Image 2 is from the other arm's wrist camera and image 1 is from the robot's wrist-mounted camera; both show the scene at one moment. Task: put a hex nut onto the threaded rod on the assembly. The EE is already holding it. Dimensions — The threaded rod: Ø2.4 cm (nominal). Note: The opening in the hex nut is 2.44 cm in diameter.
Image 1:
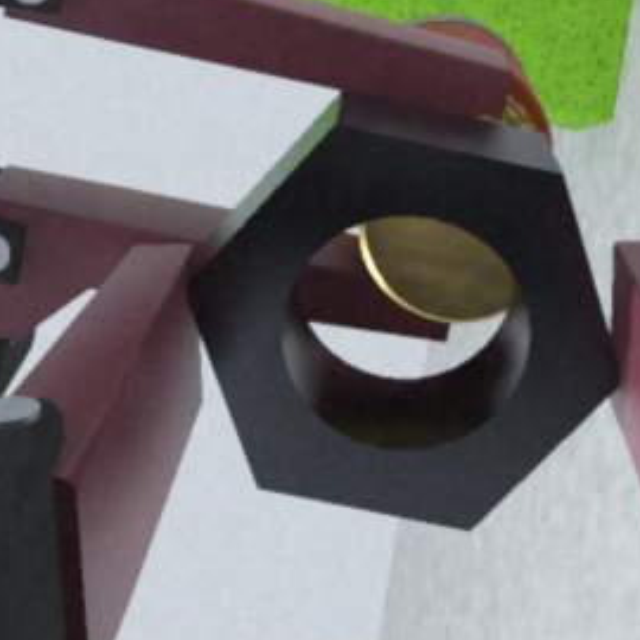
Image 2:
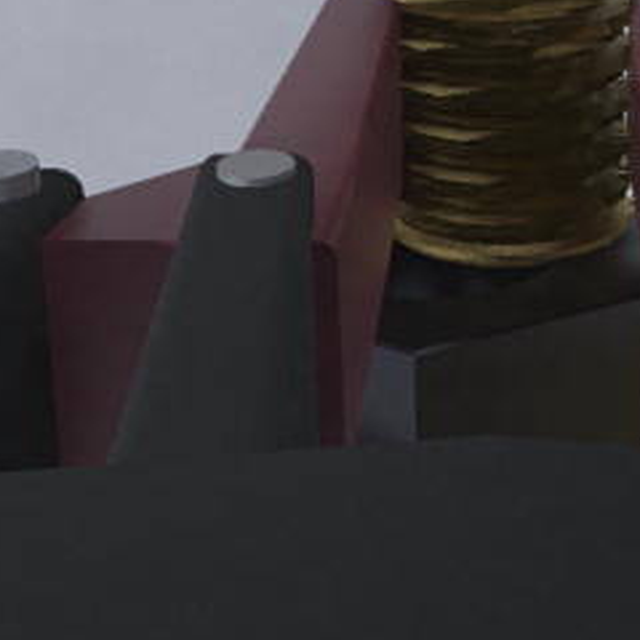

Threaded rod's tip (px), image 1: (462, 226)
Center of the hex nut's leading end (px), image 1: (405, 276)
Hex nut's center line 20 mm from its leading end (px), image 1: (405, 335)
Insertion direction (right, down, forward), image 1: [-0.01, -0.28, 0.96]
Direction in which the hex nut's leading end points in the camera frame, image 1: [-0.01, -0.28, 0.96]
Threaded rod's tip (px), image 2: (507, 219)
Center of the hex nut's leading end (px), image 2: (429, 241)
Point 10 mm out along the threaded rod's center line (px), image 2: (507, 318)
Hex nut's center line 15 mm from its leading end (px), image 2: (431, 393)
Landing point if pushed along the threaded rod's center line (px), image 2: (429, 239)
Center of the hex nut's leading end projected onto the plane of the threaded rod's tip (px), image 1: (405, 275)

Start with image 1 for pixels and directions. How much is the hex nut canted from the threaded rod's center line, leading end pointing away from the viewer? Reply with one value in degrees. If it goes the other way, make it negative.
0.0

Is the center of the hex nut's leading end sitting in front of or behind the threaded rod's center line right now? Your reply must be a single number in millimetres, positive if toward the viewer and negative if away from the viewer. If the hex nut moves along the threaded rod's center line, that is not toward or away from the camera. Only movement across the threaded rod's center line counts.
-5.2
